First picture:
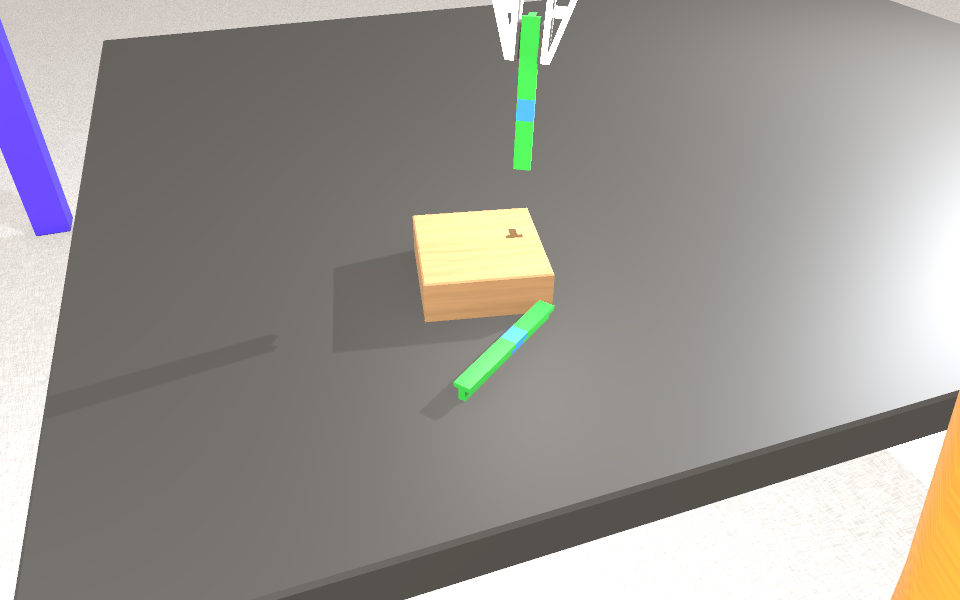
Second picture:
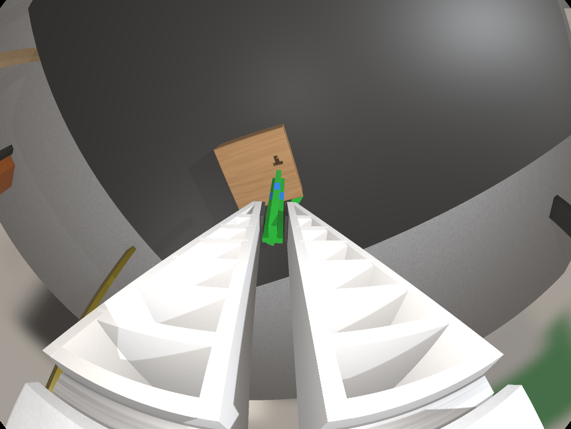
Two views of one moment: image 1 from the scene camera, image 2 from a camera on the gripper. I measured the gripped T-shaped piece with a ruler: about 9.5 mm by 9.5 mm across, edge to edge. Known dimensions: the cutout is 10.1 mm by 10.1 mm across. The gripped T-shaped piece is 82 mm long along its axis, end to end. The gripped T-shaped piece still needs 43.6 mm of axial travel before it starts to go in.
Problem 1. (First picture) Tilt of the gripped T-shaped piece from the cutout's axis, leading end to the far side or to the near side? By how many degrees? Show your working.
If it were straight, the gripped T-shaped piece would be seen about 64° from end-on
It's seen about 66° from end-on
Its rear end leans 66 - 64 = 2° to the far side, so its leading end points to the near side
So: Near side, 2°

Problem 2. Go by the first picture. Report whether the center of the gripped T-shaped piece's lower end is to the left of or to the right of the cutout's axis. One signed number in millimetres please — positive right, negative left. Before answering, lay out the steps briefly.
Leading end at (522, 166), cutout at (513, 233)
Gap along the axis ≈ 43.6 mm
Pushed straight in, it lands at (519, 232)
Its miss has a component of 6.7 px right
Scale that way ≈ 1.68 px/mm
Offset = 6.7 / 1.68 = 4.0 mm
So: 4.0

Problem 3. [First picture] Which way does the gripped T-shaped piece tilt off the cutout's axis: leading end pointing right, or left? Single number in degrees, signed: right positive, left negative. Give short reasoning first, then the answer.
Leading end at (522, 166)
50 mm back along its center line: (528, 78)
If it were straight, that would be at (526, 79)
The difference has a component of 1.7 px right
At about 1.91 px/mm, that's 1.7 / 1.91 = 0.9 mm
Its rear end leans asin(0.9 / 50) = 1° that way, so its leading end points left
So: -1

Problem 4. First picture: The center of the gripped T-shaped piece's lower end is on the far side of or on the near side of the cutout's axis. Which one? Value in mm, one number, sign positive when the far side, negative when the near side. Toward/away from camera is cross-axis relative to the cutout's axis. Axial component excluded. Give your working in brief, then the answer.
The first picture: leading end at (522, 166), cutout at (513, 233)
The second picture: leading end at (278, 175), cutout at (276, 160)
Let g be the gap along the axis, d the offset away from the first picture's camera, and s the offset to the right in the first picture
s ≈ 4.0 mm
In the first picture it looks 37.6 mm out along the axis: 0.86 g + 0.52 d = 37.6
In the second picture it looks 11.6 mm out along the axis: 0.3 g - 0.92 d - 0.25 s = 11.6
Solving: g = 43.4 mm, d = 0.5 mm
So: 0.5

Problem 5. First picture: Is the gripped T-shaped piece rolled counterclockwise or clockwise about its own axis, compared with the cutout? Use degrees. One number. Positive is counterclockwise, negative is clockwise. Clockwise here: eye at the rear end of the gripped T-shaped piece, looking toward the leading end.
-19

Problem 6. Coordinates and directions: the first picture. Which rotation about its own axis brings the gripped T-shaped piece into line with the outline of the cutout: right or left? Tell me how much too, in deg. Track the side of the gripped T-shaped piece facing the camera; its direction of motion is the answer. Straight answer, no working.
Right, 19°

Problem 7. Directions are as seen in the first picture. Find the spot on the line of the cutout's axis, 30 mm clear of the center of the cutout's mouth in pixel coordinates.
(514, 188)

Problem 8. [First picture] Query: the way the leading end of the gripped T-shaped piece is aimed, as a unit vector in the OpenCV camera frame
[-0.03, 0.83, 0.56]

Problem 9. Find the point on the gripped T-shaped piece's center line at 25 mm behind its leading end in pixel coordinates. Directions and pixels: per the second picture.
(277, 187)

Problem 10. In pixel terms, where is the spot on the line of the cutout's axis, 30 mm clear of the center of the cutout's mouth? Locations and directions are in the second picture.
(274, 170)

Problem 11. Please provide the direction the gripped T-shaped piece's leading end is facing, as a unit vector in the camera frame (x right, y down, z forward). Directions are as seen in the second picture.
[0.01, -0.49, 0.87]

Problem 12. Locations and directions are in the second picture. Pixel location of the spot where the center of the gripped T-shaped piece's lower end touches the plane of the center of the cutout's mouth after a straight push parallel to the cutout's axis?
(280, 159)

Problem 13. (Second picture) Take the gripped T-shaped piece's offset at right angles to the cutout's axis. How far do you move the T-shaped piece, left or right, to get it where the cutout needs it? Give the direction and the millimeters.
3.7 mm left

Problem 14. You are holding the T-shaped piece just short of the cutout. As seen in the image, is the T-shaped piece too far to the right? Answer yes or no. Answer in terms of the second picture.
Yes
